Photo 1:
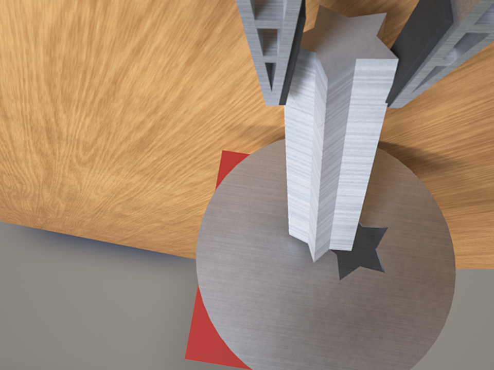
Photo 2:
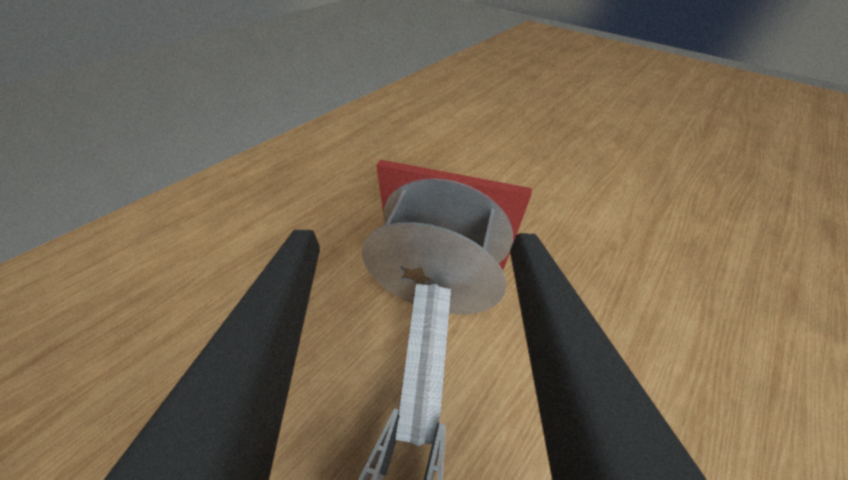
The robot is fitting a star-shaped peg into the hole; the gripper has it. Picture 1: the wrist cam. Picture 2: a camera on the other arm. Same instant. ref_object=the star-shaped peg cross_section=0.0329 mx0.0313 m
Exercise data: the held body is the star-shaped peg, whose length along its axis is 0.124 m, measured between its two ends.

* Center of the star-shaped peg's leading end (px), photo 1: x=322, y=233
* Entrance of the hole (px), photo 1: x=355, y=244
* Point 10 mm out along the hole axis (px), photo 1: x=360, y=242
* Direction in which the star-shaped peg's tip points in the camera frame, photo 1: [0.10, 0.55, 0.83]
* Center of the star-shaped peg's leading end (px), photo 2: x=432, y=288
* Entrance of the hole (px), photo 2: x=415, y=276
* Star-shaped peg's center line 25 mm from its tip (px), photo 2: x=429, y=314
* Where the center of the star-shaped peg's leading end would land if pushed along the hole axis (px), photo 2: x=434, y=283
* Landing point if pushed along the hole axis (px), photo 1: x=320, y=235
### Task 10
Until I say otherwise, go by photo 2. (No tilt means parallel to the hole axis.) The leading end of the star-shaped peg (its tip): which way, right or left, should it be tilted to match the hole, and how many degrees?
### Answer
Right, 12°
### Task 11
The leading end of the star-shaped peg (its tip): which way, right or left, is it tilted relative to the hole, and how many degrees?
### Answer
Left, 12°
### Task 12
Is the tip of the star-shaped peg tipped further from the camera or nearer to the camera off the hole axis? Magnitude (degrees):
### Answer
Nearer, 15 degrees
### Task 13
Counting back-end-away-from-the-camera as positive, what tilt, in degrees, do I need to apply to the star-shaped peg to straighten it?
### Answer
-15 degrees
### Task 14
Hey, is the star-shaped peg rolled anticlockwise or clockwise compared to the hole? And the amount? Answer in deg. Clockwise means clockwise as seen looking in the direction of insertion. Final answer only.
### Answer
Anticlockwise, 8 degrees
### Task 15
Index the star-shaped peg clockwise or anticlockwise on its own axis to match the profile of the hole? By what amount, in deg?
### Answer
Clockwise, 8 degrees
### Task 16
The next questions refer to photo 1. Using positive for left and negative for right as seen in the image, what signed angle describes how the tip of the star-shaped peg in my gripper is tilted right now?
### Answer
-7°
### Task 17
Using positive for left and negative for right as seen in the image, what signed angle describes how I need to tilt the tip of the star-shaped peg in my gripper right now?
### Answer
7°
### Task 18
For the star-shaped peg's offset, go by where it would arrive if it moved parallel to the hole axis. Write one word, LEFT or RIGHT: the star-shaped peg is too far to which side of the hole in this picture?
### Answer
LEFT
